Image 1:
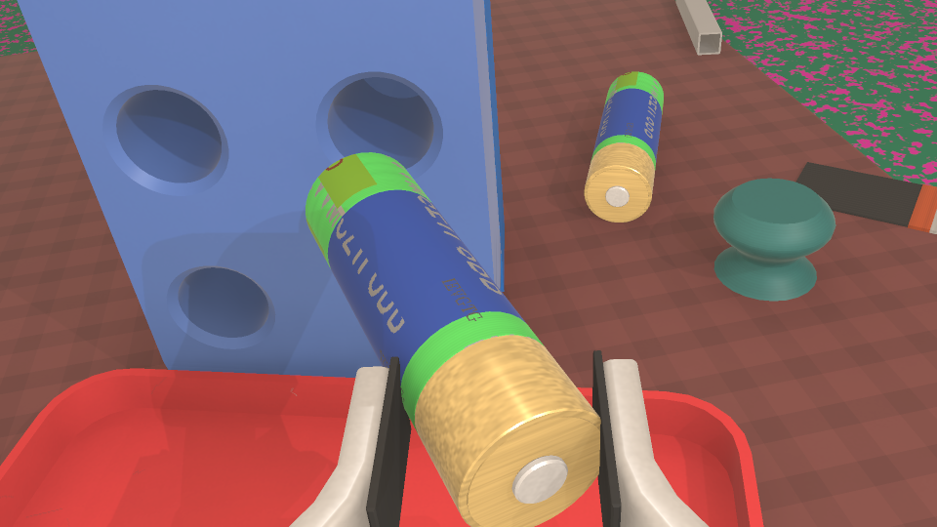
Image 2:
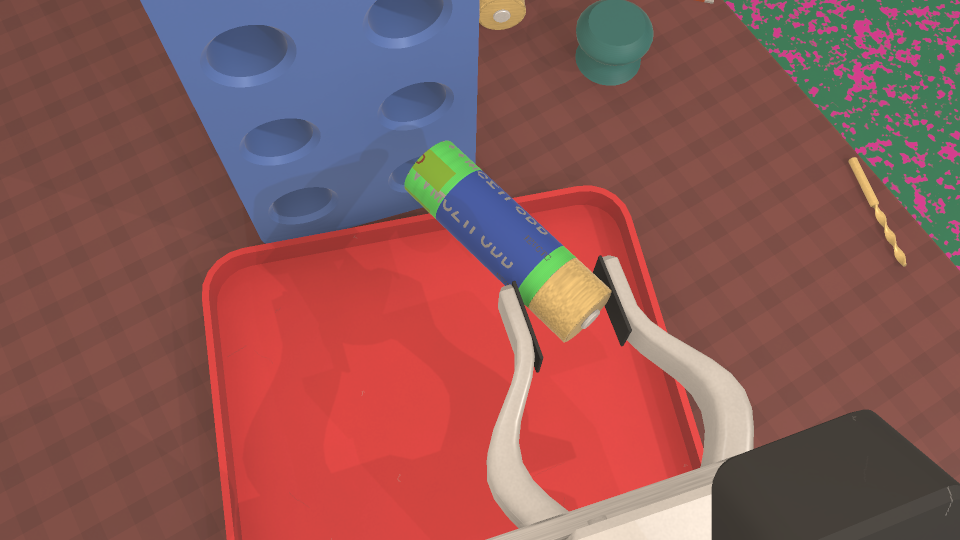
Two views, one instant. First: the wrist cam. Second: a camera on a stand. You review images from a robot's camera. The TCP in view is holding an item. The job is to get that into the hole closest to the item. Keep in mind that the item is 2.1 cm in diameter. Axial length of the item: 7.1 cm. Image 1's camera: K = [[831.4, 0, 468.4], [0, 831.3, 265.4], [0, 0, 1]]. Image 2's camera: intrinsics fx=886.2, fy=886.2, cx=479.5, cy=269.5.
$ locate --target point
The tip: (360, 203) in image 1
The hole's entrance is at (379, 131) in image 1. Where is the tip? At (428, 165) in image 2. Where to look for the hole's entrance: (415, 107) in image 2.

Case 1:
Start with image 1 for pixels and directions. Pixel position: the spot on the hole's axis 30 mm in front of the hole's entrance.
(357, 213)
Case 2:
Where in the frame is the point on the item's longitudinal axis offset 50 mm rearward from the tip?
(471, 373)
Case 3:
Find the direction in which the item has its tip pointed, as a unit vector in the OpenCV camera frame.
[-0.41, -0.54, 0.74]
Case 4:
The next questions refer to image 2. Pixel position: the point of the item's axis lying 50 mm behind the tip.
(540, 272)
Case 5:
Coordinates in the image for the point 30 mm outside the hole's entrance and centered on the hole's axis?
(443, 186)
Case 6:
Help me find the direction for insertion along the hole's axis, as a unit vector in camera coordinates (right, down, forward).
[-0.31, -0.88, 0.36]
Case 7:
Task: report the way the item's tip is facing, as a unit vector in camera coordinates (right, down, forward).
[-0.70, -0.67, 0.24]
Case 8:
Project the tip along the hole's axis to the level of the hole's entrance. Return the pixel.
(411, 116)
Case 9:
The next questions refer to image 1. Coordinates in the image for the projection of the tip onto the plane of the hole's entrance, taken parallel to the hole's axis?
(373, 152)
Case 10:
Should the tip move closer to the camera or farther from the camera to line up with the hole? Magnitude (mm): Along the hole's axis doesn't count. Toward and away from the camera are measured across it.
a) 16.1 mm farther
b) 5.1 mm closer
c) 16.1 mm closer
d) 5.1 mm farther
b
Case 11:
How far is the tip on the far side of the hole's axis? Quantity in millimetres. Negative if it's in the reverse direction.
5.1
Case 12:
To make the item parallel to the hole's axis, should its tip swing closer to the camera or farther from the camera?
closer
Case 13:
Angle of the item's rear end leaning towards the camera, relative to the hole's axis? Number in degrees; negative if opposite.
9
